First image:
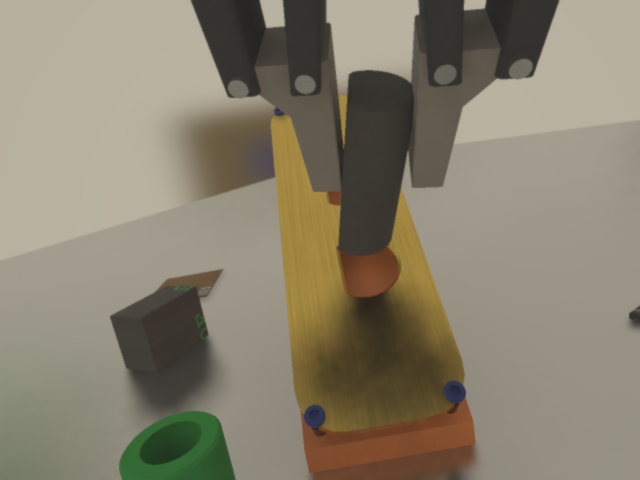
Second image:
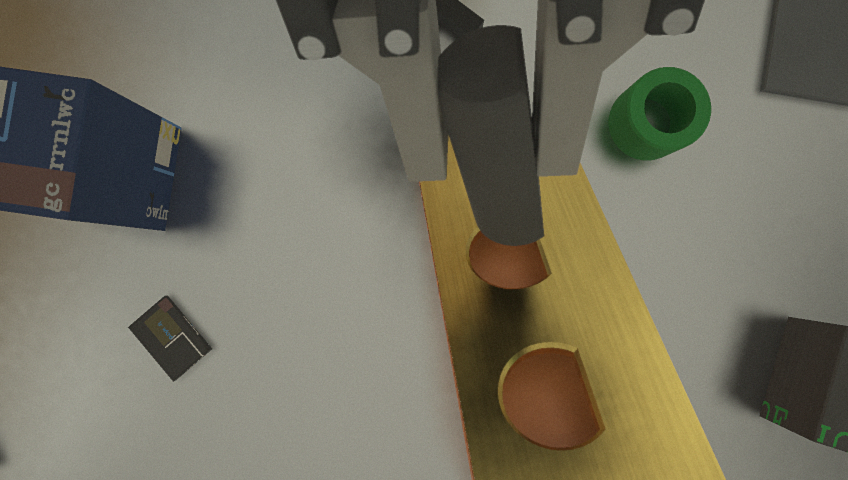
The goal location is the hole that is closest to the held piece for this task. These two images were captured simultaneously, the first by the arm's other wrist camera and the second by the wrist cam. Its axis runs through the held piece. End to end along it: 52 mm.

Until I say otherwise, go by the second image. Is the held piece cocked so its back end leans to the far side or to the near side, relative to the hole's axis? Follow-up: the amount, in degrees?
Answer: Near side, 8 deg
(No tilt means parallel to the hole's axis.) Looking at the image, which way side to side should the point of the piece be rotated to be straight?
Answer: Left
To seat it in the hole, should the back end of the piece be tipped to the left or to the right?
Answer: right
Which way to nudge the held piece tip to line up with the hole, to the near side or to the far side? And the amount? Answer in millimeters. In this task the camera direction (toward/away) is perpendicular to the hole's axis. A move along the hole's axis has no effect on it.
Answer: Far side, 1 mm
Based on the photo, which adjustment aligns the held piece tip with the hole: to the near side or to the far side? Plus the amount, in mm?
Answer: Far side, 1 mm
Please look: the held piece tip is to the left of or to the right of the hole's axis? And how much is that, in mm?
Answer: Right, 1 mm
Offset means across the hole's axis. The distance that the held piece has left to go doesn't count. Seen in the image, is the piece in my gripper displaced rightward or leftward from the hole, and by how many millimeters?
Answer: Rightward, 1 mm
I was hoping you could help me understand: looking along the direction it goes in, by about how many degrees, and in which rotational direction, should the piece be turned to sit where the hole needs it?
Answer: 11° counterclockwise
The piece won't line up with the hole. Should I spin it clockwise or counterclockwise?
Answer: Spin it 11° counterclockwise.
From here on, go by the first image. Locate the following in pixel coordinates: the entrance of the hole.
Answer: [363, 265]
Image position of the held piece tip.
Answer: [358, 233]
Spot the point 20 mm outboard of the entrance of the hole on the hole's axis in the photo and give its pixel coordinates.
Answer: [361, 231]
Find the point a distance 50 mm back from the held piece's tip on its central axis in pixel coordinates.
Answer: [372, 93]
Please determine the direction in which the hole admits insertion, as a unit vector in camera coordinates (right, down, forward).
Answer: [0.11, 0.62, 0.78]
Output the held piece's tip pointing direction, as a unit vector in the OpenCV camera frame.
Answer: [-0.02, 0.72, 0.70]
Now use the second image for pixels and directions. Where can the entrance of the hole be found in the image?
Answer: [512, 250]
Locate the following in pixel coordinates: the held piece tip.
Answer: [517, 210]
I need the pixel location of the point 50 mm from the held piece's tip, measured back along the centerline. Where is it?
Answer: [490, 69]
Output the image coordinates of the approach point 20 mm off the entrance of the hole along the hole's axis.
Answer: [512, 204]
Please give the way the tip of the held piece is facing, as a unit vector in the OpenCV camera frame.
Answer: [0.24, 0.50, 0.83]
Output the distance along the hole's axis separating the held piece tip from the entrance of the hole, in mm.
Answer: 18 mm
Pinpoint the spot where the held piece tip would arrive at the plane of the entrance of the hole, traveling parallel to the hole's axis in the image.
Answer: [516, 251]
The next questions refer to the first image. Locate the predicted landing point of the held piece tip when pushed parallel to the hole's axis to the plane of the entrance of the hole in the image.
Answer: [360, 263]
